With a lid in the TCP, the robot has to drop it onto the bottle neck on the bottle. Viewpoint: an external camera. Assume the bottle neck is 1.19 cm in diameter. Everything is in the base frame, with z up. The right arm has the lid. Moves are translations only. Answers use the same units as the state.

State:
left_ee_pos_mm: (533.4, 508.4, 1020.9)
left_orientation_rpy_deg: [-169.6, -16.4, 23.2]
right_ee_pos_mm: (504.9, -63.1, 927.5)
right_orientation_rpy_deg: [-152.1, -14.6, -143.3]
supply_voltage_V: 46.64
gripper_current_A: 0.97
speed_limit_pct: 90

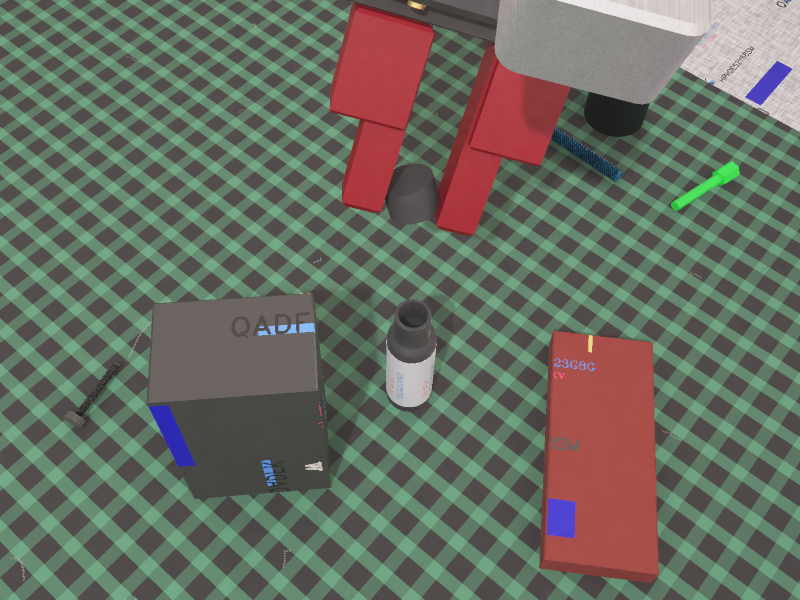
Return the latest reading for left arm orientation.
[-169.6, -16.4, 23.2]
